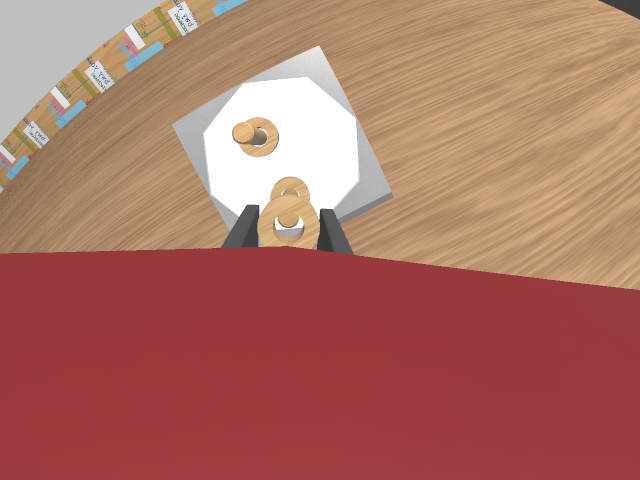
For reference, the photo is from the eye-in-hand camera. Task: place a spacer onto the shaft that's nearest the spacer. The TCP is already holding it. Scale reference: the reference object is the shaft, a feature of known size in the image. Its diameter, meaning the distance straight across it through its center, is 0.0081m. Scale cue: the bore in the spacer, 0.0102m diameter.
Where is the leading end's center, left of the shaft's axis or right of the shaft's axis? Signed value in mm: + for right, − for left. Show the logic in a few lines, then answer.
Leading end at (289, 222), shaft at (288, 217)
Gap along the axis ≈ 4.4 mm
Pushed straight on, it lands at (289, 219)
Its miss has a component of 1.1 px right
Scale that way ≈ 2.74 px/mm
Offset = 1.1 / 2.74 = 0.4 mm
=> 0.4
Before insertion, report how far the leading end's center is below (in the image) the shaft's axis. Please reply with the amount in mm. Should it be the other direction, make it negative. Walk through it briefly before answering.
Leading end at (289, 222), shaft at (288, 217)
Gap along the axis ≈ 4.4 mm
Pushed straight on, it lands at (289, 219)
Its miss has a component of 2.1 px down in the image
Scale that way ≈ 2.69 px/mm
Offset = 2.1 / 2.69 = 0.8 mm
=> 0.8
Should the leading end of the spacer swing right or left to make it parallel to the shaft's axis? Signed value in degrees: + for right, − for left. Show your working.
Leading end at (289, 222)
10 mm back along its center line: (288, 227)
If it were straight, that would be at (288, 229)
The difference has a component of 0.0 px left
At about 3.09 px/mm, that's 0.0 / 3.09 = 0.0 mm
Its tail end leans asin(0.0 / 10) = 0° that way
=> 0
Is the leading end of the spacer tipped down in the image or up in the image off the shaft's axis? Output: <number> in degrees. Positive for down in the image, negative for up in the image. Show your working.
Leading end at (289, 222)
10 mm back along its center line: (288, 227)
If it were straight, that would be at (288, 229)
The difference has a component of 1.7 px up in the image
At about 3.01 px/mm, that's 1.7 / 3.01 = 0.6 mm
Its tail end leans asin(0.6 / 10) = 3° that way, so its leading end points down in the image
=> 3
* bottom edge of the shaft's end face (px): (288, 226)
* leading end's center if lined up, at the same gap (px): (288, 220)
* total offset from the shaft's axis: 0.9 mm
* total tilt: 3 deg
